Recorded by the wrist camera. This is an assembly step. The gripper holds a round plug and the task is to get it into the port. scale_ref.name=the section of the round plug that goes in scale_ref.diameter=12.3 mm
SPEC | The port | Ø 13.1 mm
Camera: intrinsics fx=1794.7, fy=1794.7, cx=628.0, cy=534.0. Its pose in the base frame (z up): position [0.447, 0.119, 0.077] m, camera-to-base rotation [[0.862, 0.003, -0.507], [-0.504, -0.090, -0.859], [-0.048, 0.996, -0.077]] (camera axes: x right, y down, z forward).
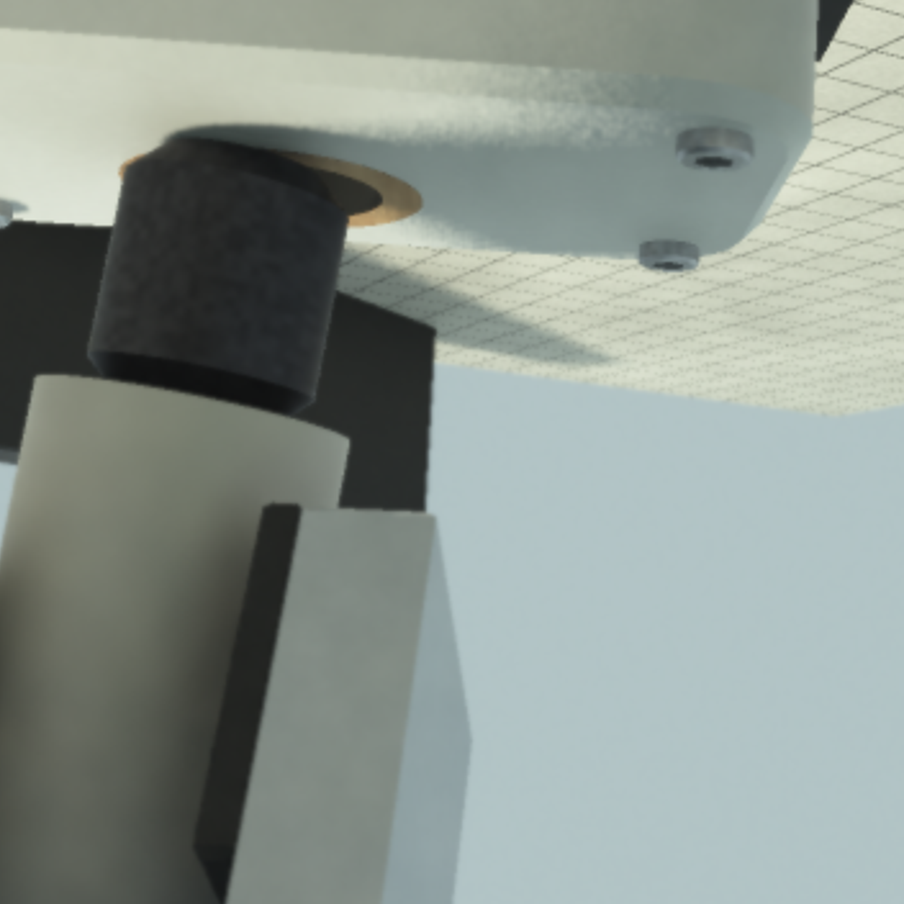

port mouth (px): [273, 190]
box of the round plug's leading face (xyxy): [166, 137, 322, 188]
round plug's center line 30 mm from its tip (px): [138, 700]
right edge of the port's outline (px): [382, 201]
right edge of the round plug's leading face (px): [322, 181]
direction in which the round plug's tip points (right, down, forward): [0.18, -0.98, 0.07]
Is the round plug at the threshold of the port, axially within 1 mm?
yes
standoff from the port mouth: 0.0007 m
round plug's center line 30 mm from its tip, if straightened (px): [208, 708]
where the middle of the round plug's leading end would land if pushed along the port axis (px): [245, 151]
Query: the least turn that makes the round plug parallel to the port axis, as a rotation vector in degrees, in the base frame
[3, 7, 0]
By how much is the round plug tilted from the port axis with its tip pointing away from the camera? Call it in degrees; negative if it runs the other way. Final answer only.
-2
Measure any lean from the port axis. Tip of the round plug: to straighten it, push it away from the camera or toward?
Away
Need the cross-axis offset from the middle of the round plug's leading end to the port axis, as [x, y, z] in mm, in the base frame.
[-4.1, -6.9, 0.0]
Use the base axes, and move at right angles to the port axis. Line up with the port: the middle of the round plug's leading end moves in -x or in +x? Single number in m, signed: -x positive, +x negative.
0.0041
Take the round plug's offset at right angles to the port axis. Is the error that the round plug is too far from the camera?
No
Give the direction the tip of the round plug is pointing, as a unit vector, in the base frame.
[0.11, -0.06, -0.99]
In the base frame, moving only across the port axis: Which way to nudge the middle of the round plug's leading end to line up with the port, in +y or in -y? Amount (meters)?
-y, 0.0069 m
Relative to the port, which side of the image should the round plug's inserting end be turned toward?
Left
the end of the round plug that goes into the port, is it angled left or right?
right
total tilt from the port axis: 7°
